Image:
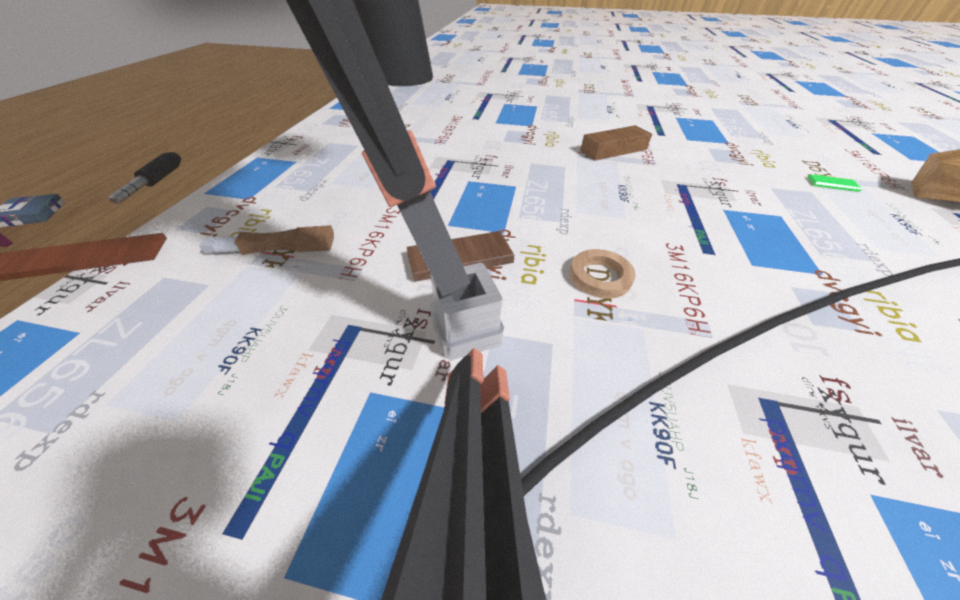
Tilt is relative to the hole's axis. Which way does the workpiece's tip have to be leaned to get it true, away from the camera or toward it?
Away
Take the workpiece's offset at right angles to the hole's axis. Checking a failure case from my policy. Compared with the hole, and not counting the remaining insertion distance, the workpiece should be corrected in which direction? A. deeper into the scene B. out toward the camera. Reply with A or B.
A
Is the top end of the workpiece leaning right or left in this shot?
Left.
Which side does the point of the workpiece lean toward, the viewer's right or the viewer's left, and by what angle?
The viewer's right, 21°
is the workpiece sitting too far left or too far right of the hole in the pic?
too far left
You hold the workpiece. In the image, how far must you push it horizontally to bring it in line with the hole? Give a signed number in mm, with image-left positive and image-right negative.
-4.9 mm
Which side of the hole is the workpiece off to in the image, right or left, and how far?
Left, 4.9 mm
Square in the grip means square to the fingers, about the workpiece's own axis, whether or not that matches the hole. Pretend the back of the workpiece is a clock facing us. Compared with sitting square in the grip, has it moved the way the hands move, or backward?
It has moved backward, 7°.
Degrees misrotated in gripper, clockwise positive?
-7°
